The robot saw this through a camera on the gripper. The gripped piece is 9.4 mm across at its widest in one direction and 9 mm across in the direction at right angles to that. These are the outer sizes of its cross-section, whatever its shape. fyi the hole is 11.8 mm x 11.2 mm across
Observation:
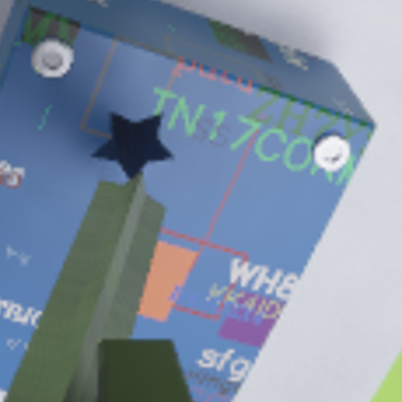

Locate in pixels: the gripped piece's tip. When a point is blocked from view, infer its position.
(129, 203)
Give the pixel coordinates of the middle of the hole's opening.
(134, 144)
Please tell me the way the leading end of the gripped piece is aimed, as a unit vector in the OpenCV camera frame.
[0.22, -0.29, 0.93]
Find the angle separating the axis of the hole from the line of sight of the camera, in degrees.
25
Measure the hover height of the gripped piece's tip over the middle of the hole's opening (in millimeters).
11
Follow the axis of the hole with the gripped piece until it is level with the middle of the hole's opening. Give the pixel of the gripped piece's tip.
(123, 167)
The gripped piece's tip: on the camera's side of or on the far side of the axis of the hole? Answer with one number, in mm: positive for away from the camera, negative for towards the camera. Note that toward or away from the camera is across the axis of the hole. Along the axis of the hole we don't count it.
3
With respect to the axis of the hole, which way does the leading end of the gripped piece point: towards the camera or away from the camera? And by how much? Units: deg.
6° away
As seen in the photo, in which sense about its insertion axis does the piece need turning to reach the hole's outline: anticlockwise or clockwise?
clockwise
